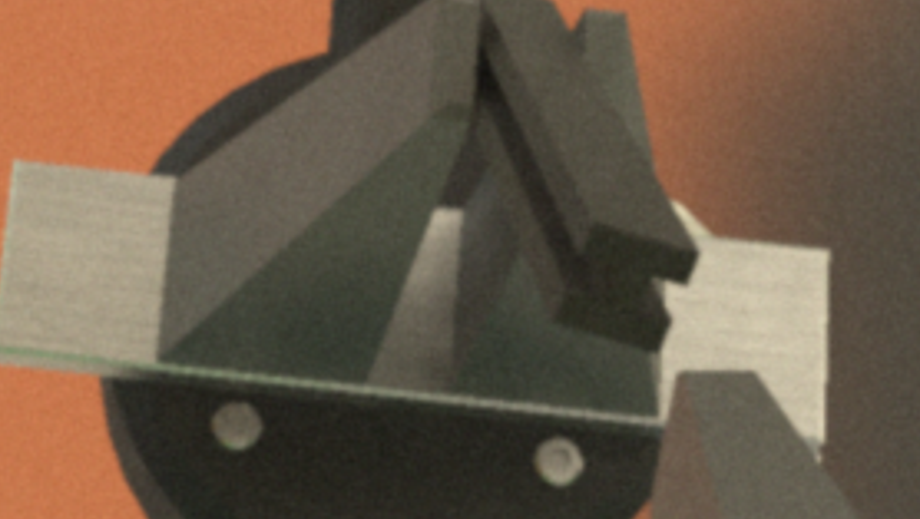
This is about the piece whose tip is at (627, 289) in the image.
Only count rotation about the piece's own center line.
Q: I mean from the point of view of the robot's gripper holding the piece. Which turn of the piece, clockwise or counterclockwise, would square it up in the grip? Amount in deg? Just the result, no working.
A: 12° clockwise
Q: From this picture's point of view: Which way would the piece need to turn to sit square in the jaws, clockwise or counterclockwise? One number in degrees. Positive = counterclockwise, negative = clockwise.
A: 12
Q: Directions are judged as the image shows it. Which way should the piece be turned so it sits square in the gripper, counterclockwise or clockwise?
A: counterclockwise
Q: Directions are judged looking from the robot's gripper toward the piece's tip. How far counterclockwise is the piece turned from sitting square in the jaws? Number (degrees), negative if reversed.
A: 12
